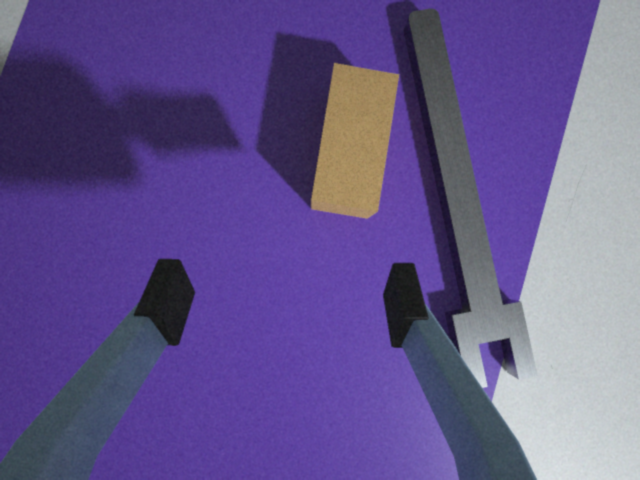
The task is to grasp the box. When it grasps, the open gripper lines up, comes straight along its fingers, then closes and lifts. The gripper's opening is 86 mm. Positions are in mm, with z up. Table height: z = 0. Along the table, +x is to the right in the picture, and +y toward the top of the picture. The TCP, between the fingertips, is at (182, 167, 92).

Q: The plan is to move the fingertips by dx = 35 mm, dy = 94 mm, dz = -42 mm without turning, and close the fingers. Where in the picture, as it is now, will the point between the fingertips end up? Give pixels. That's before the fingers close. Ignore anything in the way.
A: (354, 111)

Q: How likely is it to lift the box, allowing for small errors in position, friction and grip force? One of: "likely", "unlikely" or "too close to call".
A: unlikely
